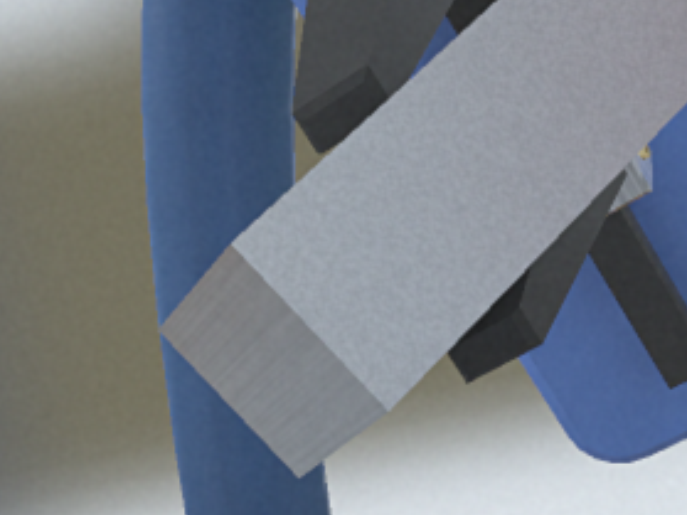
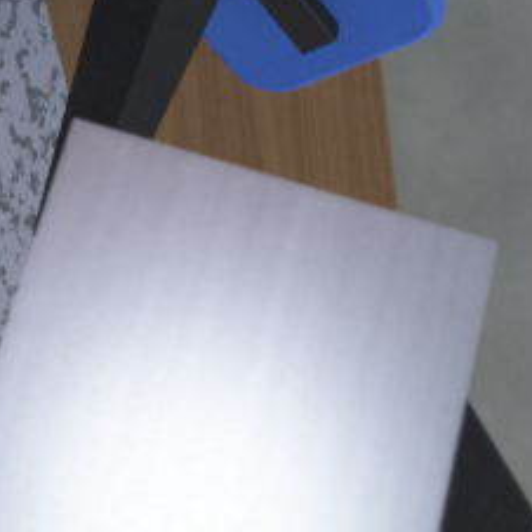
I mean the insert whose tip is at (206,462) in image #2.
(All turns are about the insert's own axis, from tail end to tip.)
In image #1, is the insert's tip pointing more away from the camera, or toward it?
toward
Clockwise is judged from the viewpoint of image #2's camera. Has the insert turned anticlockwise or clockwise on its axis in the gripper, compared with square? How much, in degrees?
clockwise, 16.4 degrees
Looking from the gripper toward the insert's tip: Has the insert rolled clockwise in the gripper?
yes
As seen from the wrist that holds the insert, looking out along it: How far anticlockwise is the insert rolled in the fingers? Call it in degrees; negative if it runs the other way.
-16.4
